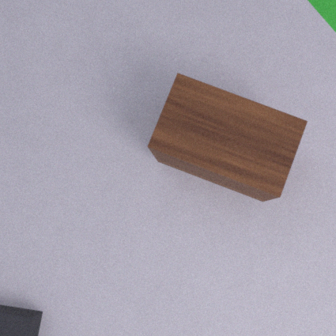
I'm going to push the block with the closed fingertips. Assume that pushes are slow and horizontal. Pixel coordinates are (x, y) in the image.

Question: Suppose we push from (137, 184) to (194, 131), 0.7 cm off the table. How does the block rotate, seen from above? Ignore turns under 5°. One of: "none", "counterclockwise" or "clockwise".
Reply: clockwise
